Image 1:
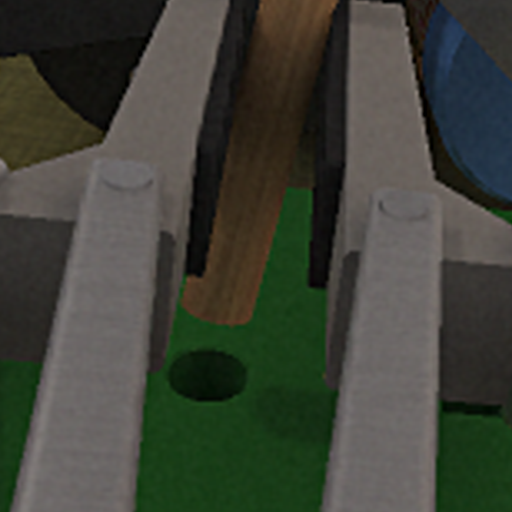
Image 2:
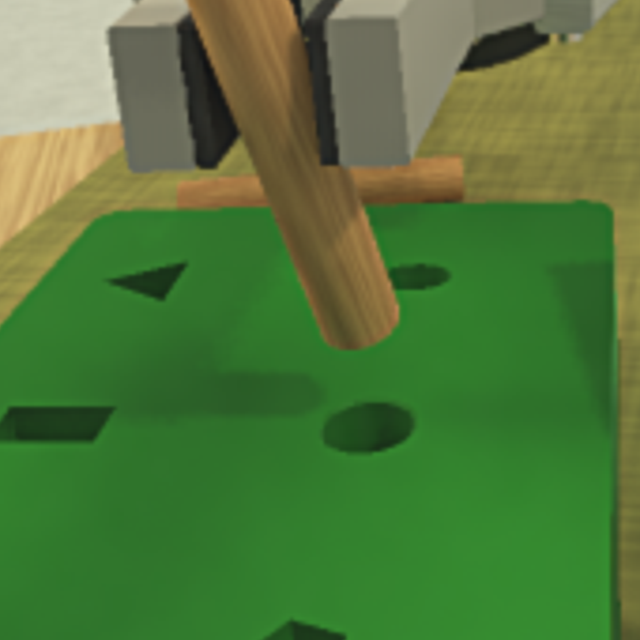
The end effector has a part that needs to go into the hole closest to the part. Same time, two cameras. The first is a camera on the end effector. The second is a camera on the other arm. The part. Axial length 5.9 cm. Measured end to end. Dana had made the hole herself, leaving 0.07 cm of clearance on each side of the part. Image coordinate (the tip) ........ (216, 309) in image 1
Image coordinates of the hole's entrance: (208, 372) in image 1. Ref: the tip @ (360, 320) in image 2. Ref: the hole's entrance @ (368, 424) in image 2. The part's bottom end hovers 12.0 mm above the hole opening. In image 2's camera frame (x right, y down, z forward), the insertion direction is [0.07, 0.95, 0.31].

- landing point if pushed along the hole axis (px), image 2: (370, 412)
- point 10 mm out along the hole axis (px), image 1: (215, 310)
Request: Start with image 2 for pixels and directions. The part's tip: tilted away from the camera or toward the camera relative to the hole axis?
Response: away
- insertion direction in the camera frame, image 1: [-0.15, 0.92, 0.36]
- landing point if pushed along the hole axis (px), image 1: (207, 385)
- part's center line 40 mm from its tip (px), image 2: (249, 28)
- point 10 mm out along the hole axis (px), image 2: (359, 347)
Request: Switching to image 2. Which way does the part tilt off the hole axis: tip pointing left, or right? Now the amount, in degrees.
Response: right, 11°
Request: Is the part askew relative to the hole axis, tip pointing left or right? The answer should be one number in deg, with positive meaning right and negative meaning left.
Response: +11
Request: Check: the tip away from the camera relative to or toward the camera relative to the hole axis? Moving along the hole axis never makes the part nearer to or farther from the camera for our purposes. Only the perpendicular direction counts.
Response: away
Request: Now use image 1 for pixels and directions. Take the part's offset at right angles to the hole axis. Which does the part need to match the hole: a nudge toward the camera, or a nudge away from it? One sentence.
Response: It needs a nudge away from the camera.
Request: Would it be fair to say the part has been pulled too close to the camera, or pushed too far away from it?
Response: pulled
